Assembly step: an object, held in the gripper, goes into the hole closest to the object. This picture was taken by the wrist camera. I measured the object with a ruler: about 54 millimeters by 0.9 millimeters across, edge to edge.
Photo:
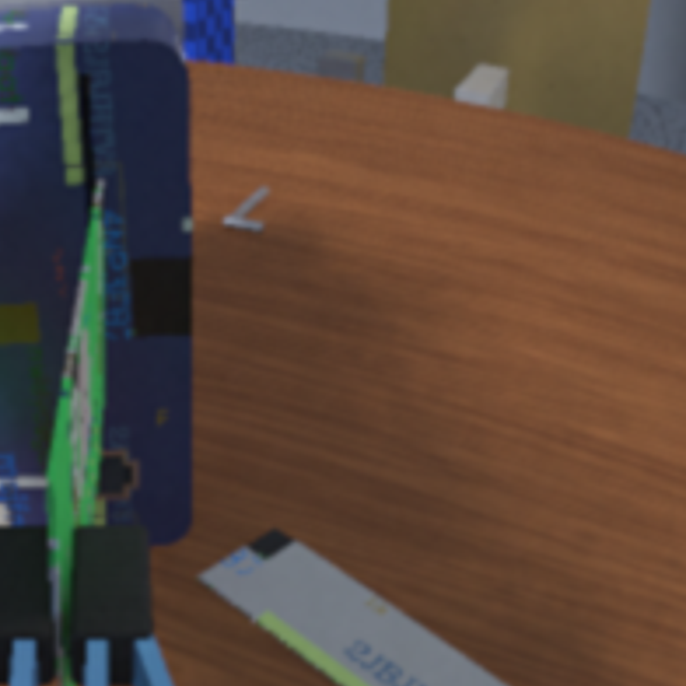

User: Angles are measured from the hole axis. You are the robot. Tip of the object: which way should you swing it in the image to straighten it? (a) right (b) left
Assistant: b

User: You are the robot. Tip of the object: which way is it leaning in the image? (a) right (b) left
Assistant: a

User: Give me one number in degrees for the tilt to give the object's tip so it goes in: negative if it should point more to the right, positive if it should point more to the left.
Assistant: +3.7°

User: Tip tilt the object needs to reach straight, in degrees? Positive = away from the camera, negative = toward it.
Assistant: +1.6°

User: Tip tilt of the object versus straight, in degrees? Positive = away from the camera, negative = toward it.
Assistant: -1.6°

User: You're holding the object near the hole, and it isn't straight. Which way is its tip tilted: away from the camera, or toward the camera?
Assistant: toward

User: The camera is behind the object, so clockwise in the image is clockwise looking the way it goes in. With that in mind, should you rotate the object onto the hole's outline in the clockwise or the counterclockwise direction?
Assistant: Rotate it in the counterclockwise direction.

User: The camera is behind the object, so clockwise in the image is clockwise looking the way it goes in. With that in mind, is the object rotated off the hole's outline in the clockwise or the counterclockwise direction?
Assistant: It's rotated off in the clockwise direction.

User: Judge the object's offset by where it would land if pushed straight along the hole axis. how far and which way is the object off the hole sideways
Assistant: 2.2 mm right

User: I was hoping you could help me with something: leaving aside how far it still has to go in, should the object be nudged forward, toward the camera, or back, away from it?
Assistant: forward
